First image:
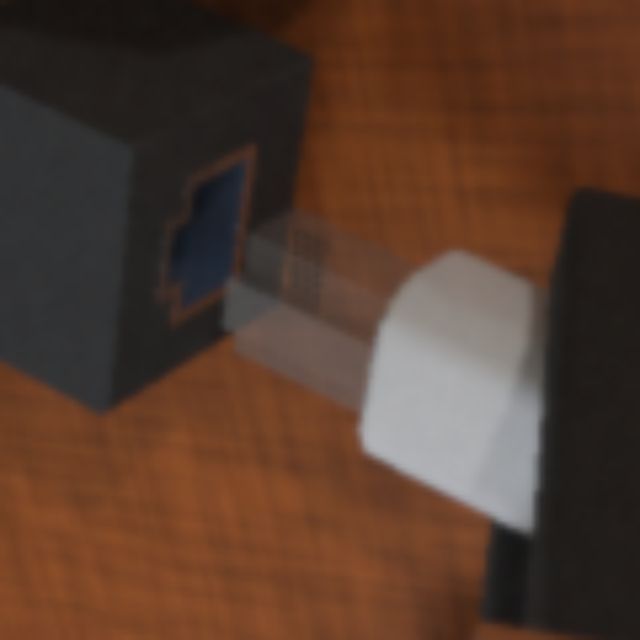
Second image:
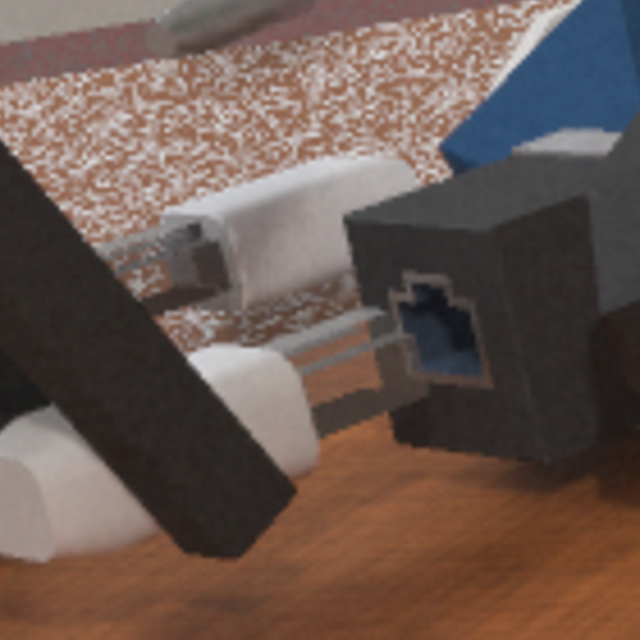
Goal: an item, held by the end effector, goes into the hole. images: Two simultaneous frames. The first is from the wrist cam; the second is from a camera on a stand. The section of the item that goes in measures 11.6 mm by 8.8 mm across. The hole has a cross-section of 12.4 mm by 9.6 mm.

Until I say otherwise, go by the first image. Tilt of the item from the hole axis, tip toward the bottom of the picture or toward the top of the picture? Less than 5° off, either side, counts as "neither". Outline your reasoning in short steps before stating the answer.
Tip at (262, 277)
20 mm back along its center line: (460, 374)
If it were straight, that would be at (460, 374)
The difference has a component of 0.5 px toward the top of the picture
At about 12.21 px/mm, that's 0.5 / 12.21 = 0.0 mm
Its tail end leans asin(0.0 / 20) = 0° that way
Answer: neither
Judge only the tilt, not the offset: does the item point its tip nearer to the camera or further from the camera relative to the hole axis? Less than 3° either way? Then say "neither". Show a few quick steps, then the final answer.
If it were straight, the item would be seen about 63° from end-on
It's seen about 64° from end-on
Its tail end leans 64 - 63 = 1° further from the camera, so its tip points nearer to the camera
Answer: neither
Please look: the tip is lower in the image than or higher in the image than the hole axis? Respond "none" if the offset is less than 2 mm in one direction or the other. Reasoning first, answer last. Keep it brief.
Tip at (262, 277), hole at (213, 235)
Gap along the axis ≈ 4.9 mm
Pushed straight in, it lands at (215, 254)
Its miss has a component of 15.9 px toward the bottom of the picture
Scale that way ≈ 11.72 px/mm
Offset = 15.9 / 11.72 = 1.4 mm
Answer: none
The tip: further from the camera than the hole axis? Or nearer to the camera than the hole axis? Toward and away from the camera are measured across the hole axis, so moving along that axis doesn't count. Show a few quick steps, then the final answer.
The first image: tip at (262, 277), hole at (213, 235)
The second image: tip at (389, 360), hole at (440, 339)
Let g be the gap along the axis, d the offset away from the first image's camera, and s the offset downward in the first image
s ≈ 1.4 mm
In the first image it looks 5.2 mm out along the axis: 0.88 g + 0.48 d = 5.2
In the second image it looks 0.1 mm across the axis (down is positive): 0.63 d - 0.78 s = 0.1
Solving: g = 4.9 mm, d = 1.9 mm
Answer: further
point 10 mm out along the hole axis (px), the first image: (309, 282)
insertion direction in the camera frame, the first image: [-0.85, -0.42, 0.31]
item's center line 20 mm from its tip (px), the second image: (222, 425)
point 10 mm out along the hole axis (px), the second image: (359, 370)
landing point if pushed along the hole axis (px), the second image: (429, 345)
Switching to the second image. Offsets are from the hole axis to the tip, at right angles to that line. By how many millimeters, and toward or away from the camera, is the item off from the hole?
2.3 mm away from the camera.
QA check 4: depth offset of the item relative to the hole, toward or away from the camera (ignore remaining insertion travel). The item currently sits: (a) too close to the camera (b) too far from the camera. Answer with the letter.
b
